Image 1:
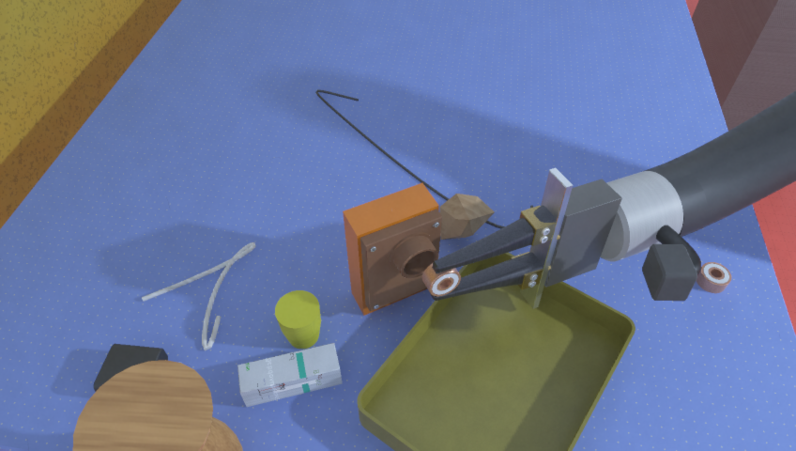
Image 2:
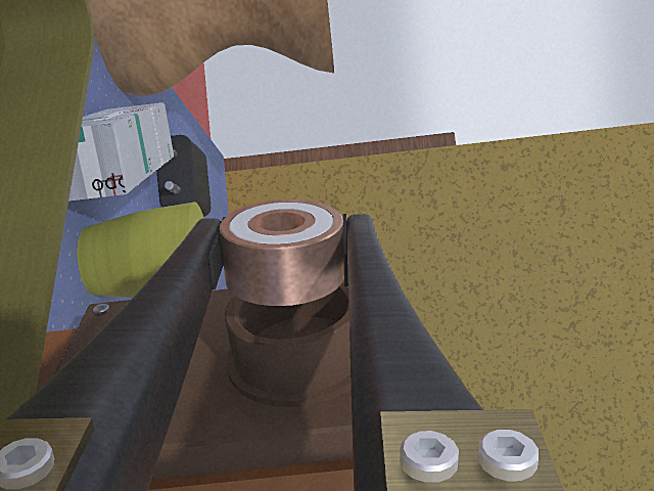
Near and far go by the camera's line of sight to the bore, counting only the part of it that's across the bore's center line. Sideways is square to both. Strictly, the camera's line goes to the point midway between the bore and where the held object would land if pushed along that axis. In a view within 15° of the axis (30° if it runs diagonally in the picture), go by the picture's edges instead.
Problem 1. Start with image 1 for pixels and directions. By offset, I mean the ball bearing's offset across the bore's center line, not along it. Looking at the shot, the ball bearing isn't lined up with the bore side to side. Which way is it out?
Right
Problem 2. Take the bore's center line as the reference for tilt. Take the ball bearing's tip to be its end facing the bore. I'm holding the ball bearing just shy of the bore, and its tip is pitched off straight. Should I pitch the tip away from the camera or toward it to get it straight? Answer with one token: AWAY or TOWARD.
TOWARD
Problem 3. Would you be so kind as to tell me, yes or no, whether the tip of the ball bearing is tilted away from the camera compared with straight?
Yes
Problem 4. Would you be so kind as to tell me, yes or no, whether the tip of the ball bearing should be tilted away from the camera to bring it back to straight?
No
